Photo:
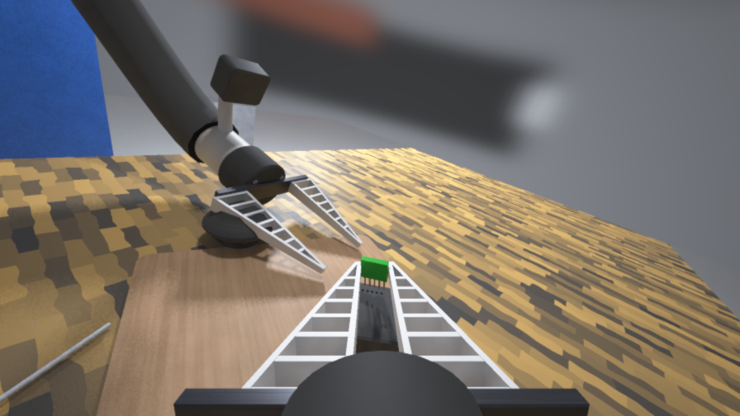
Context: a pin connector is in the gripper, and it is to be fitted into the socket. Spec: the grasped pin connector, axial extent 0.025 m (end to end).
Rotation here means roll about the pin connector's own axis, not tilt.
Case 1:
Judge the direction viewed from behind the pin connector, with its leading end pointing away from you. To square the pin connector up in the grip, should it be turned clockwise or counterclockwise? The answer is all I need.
counterclockwise
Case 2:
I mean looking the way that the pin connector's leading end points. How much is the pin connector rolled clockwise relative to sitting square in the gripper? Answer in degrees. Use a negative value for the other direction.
+17
